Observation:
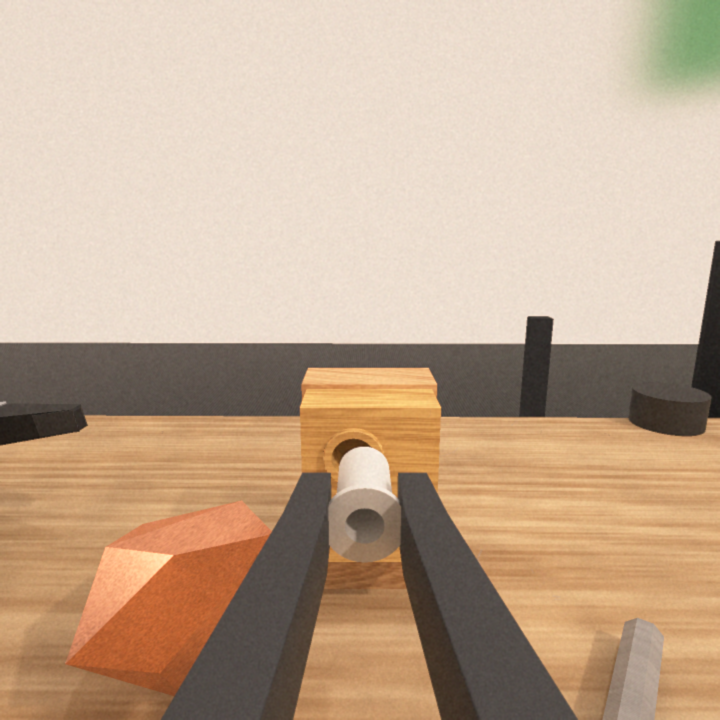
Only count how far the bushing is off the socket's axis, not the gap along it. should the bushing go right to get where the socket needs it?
no

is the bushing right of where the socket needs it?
yes

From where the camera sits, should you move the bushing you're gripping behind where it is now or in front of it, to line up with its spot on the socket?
Behind

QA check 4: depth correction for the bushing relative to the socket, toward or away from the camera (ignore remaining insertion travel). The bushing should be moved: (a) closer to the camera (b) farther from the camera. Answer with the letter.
b

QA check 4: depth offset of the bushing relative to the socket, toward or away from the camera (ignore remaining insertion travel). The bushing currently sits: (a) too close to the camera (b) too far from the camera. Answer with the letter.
a
